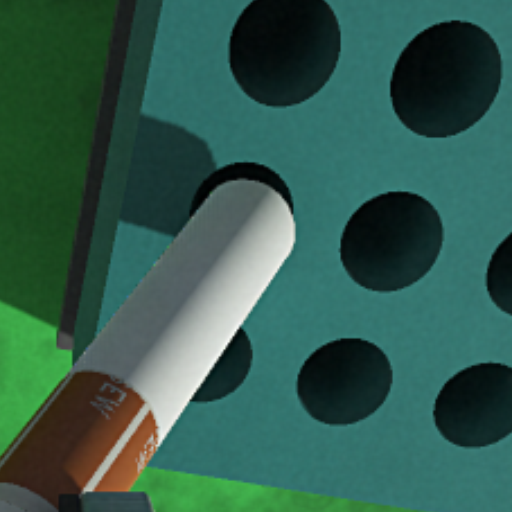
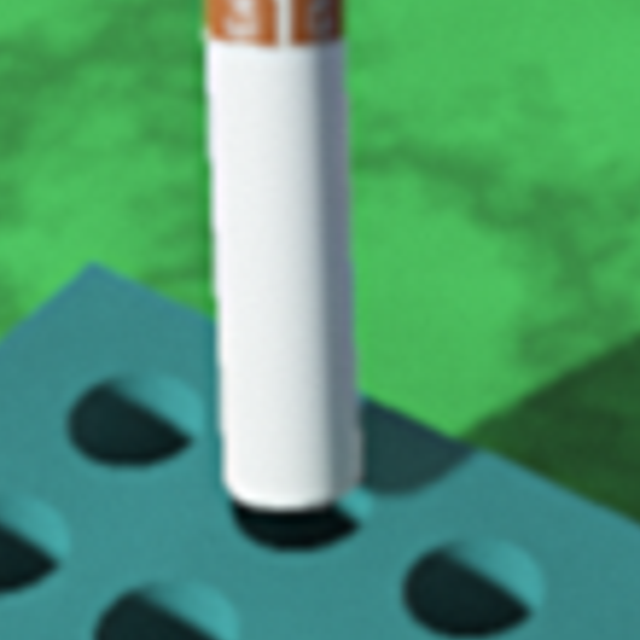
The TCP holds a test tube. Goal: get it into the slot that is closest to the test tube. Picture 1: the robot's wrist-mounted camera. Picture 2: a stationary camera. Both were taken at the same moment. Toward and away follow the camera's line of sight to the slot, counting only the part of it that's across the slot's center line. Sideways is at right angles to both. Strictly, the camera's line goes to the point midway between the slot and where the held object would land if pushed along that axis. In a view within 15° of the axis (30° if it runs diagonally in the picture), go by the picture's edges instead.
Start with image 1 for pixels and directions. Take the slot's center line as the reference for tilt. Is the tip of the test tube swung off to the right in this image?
Yes.
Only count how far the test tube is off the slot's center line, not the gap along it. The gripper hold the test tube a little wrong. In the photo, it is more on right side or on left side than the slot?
Right side
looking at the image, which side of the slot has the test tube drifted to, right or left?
right
